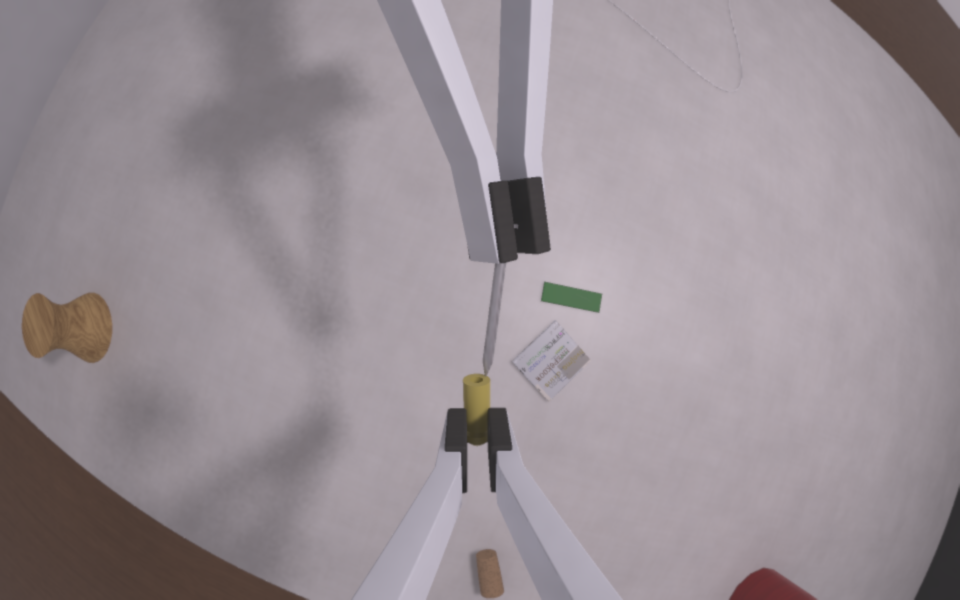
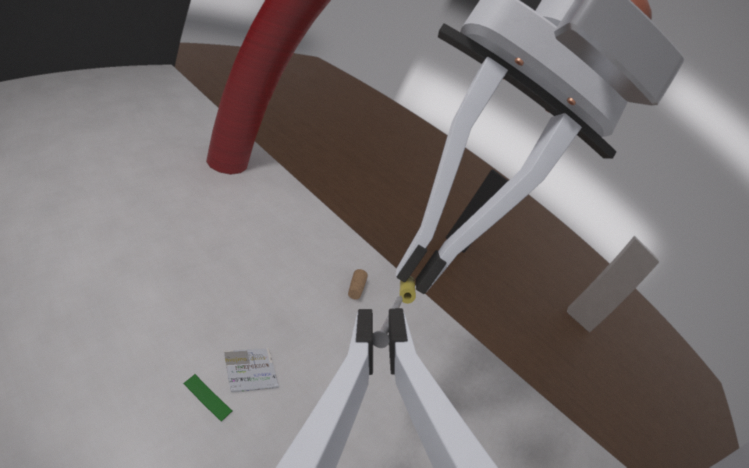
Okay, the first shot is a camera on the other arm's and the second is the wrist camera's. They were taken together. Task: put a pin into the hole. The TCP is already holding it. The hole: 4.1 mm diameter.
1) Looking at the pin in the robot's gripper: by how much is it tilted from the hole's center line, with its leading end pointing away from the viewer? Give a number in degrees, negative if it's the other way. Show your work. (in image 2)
Leading end at [401, 296]
30 mm back along its center line: [389, 320]
If it were straight, that would be at [400, 320]
The difference has a component of 0.6 px away from the viewer
At about 2.05 px/mm, that's 0.6 / 2.05 = 0.3 mm
Its back end leans asin(0.3 / 30) = 1° that way, so its leading end points toward the viewer
=> -1
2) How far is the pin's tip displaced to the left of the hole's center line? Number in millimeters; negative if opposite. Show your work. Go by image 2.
Leading end at [401, 296], hole at [407, 296]
Gap along the axis ≈ 0.2 mm
Pushed straight in, it lands at [401, 295]
Its miss has a component of 6.5 px to the left
Scale that way ≈ 1.93 px/mm
Offset = 6.5 / 1.93 = 3.4 mm
=> 3.4
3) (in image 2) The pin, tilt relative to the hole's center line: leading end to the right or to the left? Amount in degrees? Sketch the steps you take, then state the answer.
Leading end at [401, 296]
30 mm back along its center line: [389, 320]
If it were straight, that would be at [400, 320]
The difference has a component of 11.0 px to the left
At about 2.3 px/mm, that's 11.0 / 2.3 = 4.8 mm
Its back end leans asin(4.8 / 30) = 9° that way, so its leading end points to the right
=> 9 deg right
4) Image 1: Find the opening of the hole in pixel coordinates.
[476, 379]
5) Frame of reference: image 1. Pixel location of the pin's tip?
[485, 376]
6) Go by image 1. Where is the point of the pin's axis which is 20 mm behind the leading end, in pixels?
[493, 315]
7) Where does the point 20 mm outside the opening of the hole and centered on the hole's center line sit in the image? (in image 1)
[475, 319]
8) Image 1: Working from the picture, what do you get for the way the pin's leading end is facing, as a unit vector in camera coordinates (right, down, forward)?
[-0.12, 0.97, 0.19]
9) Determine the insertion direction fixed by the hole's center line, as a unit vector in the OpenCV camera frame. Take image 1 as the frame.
[0.01, 0.96, 0.29]
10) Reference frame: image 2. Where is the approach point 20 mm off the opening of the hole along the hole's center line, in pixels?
[407, 311]
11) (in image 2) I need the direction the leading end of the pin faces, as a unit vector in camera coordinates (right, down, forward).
[0.25, -0.18, 0.95]
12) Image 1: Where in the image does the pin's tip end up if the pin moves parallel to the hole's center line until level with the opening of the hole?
[485, 377]
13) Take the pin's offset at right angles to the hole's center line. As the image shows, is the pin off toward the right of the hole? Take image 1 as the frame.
Yes
